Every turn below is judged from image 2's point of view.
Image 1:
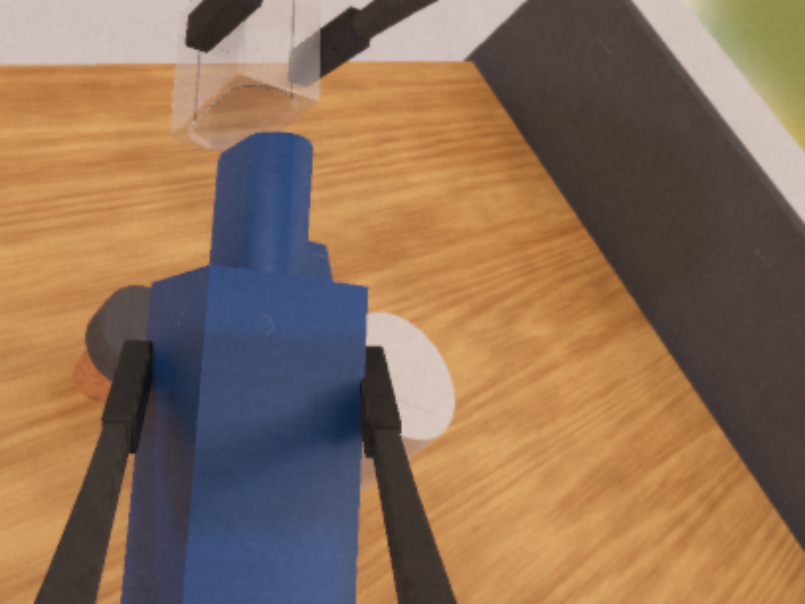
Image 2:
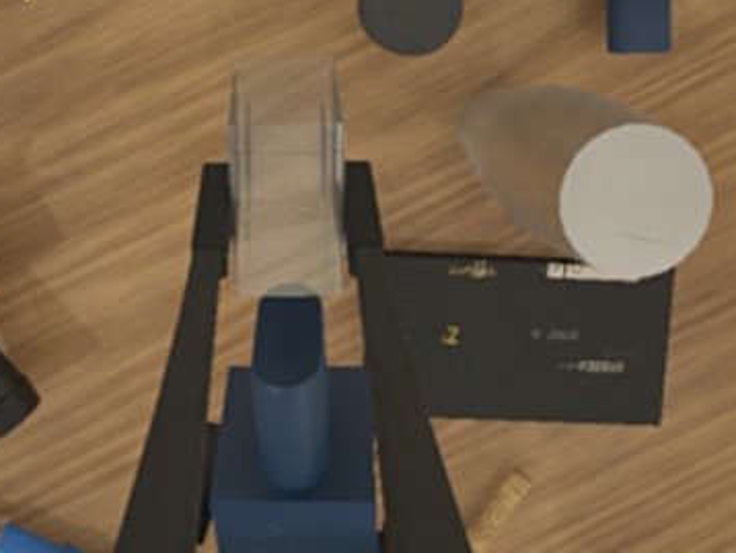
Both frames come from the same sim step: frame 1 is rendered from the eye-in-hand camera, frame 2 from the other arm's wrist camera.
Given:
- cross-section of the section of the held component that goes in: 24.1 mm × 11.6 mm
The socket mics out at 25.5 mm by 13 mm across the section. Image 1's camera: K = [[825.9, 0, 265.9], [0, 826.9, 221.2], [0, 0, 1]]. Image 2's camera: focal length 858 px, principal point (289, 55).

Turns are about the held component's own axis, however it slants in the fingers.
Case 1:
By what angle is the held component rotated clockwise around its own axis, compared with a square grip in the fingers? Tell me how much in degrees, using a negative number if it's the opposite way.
-25
